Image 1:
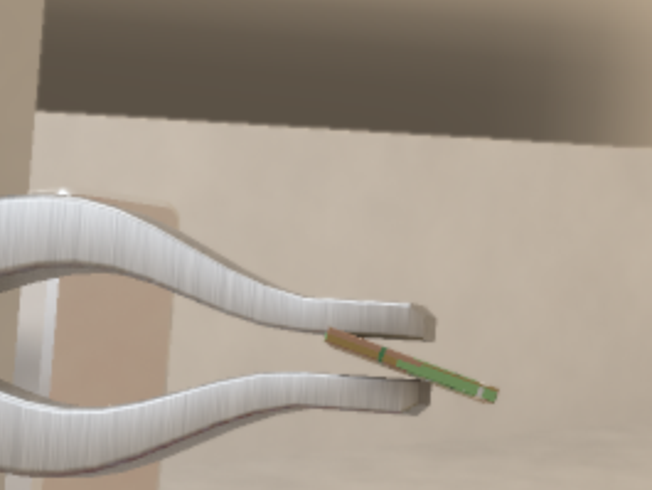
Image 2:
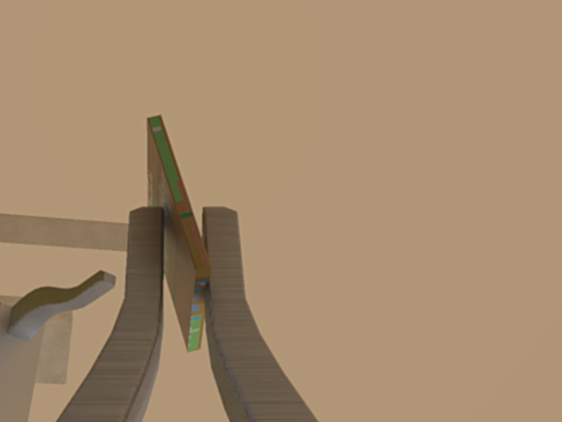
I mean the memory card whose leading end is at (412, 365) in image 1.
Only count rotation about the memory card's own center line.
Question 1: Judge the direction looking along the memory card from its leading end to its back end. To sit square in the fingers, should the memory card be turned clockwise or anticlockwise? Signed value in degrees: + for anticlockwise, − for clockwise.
16
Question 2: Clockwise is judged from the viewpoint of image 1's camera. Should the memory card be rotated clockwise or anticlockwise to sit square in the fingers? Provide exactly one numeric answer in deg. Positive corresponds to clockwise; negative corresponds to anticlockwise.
-16
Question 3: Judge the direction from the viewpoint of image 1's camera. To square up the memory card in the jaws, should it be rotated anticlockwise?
yes
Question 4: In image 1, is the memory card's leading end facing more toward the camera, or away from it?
toward
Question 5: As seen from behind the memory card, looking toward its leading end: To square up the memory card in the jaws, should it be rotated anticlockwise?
no
